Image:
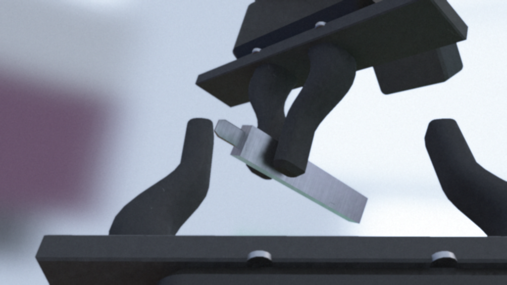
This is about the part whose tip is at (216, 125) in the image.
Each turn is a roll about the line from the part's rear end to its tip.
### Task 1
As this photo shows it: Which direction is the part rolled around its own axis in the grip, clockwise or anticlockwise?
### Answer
clockwise
